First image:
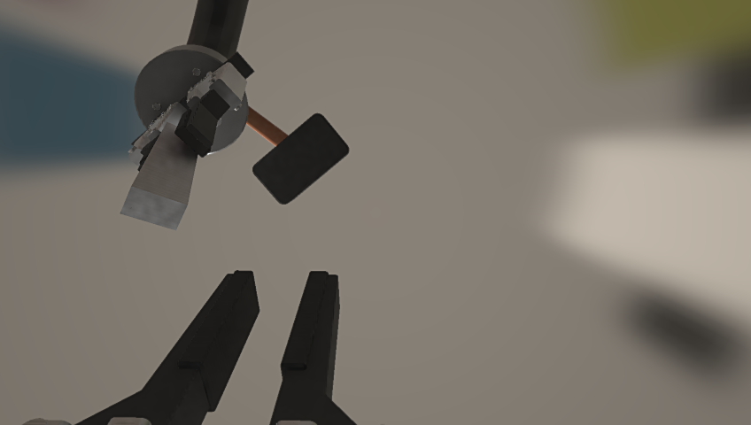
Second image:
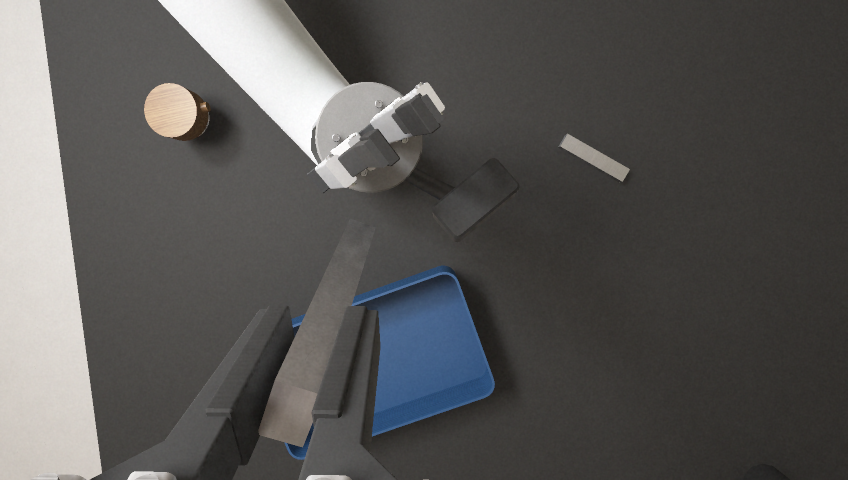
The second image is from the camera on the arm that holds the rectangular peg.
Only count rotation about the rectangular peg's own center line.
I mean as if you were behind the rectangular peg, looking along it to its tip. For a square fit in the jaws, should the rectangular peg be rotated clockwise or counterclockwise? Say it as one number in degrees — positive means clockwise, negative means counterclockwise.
-22
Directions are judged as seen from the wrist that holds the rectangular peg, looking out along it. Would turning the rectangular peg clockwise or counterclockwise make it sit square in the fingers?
counterclockwise
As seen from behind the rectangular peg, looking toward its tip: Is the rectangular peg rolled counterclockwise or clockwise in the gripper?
clockwise
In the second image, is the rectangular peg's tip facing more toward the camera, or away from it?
away
